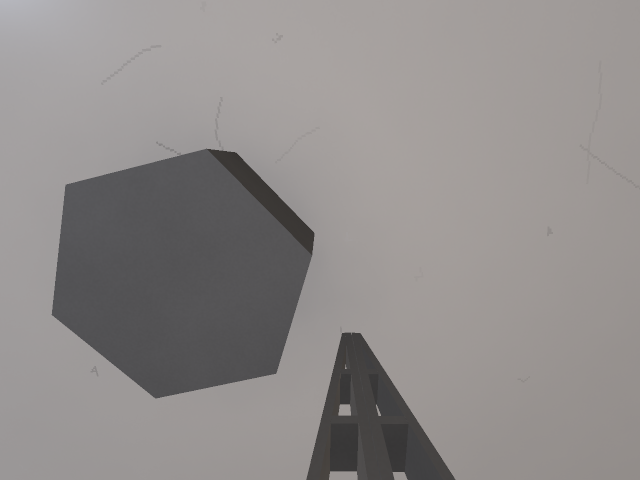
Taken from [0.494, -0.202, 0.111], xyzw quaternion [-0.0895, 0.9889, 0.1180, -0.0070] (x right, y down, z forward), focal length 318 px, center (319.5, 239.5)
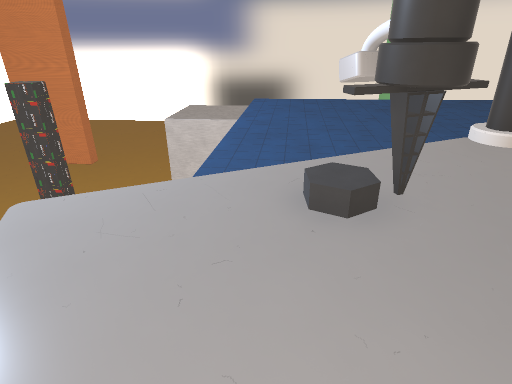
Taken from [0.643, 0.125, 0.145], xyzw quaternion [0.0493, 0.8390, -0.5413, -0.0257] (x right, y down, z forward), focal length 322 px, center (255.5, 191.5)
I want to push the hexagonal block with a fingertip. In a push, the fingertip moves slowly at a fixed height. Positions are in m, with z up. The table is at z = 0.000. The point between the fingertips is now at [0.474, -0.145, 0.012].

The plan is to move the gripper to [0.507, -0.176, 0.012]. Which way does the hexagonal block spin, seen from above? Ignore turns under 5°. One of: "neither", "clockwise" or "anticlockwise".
anticlockwise

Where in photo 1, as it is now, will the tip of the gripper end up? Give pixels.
[267, 238]

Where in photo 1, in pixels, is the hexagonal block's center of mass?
[197, 269]
